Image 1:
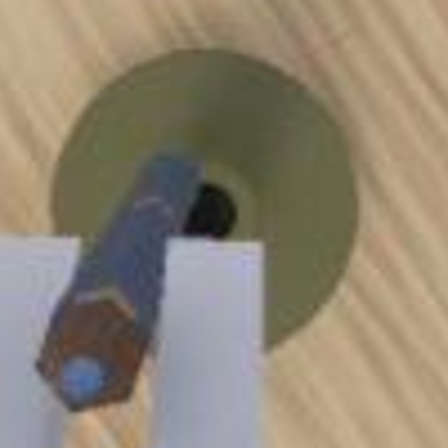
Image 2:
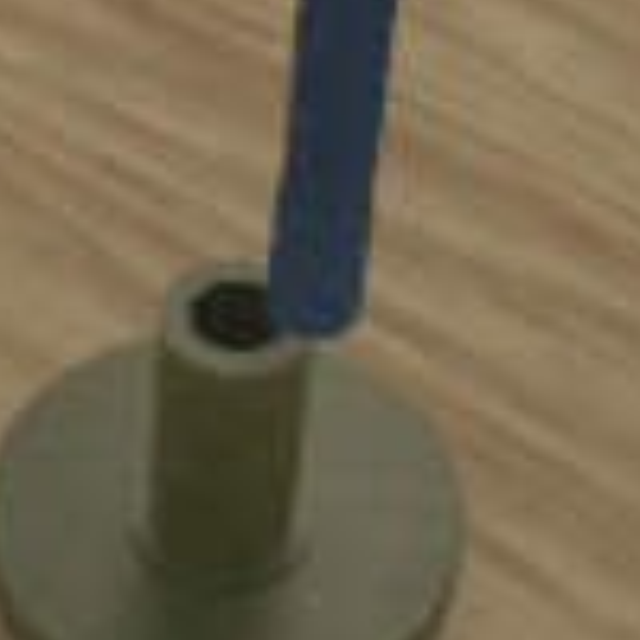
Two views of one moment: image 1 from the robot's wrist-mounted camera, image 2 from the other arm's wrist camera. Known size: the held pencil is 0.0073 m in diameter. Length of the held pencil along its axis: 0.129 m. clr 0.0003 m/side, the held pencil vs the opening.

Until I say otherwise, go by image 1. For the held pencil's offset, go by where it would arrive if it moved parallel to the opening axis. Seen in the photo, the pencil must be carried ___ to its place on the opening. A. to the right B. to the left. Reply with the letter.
A
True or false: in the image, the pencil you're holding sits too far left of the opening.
True
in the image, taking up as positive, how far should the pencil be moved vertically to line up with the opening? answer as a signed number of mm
-4.7 mm
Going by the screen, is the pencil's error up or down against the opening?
The error is up on the screen.
